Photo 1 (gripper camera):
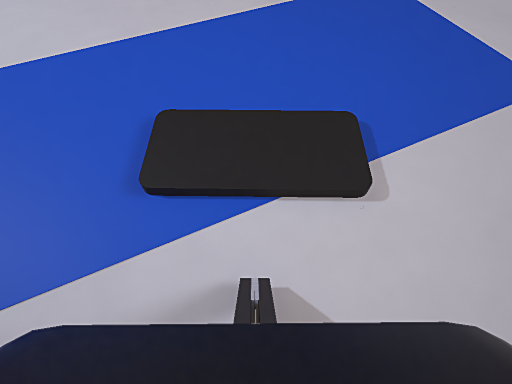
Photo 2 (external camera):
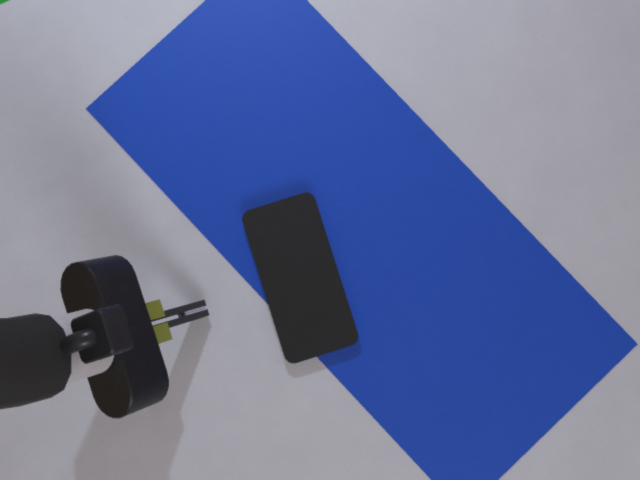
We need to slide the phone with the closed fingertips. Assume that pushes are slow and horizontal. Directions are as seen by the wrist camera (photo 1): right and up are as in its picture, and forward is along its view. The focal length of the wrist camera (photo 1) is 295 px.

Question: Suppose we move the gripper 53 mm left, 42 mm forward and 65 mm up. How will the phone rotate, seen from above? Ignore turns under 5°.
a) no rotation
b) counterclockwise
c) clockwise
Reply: c
